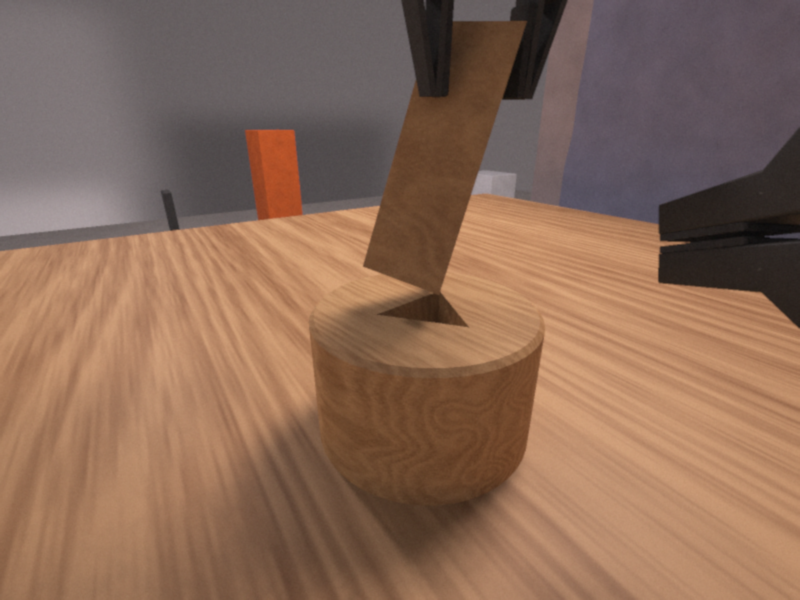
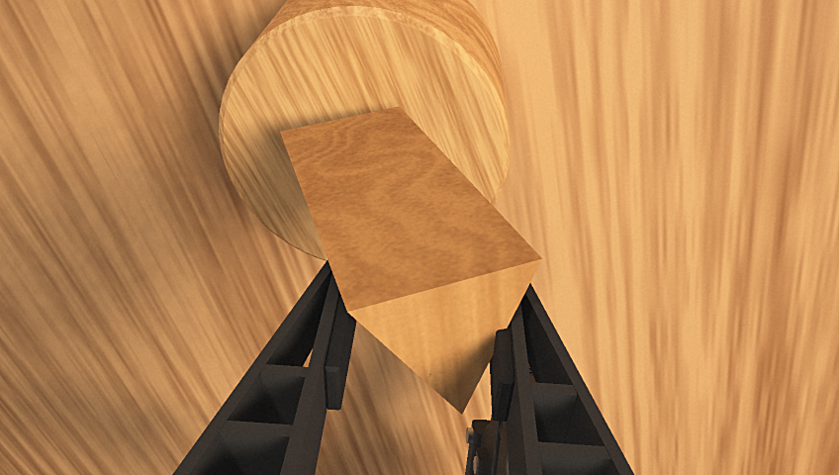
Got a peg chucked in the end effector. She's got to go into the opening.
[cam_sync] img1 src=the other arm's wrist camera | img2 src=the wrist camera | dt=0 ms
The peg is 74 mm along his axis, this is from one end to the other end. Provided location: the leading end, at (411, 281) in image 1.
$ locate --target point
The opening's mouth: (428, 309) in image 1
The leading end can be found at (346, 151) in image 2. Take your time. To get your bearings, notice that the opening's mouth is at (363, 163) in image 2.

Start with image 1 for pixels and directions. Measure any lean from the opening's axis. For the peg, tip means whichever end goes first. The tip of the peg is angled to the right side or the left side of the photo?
It is angled to the left side.
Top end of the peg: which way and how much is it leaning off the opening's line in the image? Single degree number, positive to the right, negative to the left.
16°
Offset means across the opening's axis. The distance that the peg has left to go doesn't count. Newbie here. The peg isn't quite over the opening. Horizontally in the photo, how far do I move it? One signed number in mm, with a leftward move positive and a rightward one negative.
-5.4 mm
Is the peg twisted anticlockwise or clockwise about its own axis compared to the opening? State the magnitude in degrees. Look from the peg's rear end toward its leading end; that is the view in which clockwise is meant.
Clockwise, 16°
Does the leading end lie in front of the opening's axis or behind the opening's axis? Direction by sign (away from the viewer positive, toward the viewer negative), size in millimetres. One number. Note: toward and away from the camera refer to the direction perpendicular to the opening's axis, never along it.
5.4
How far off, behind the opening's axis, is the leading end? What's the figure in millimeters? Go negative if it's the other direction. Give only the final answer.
5.4
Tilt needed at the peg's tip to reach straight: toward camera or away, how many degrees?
Away, 15°
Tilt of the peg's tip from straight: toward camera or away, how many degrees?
Toward, 15°
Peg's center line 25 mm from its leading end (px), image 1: (435, 203)
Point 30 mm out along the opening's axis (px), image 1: (430, 212)
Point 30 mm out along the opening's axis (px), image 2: (345, 231)
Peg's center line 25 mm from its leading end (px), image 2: (371, 194)
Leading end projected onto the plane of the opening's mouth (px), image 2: (351, 137)
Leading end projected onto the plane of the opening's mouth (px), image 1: (411, 302)
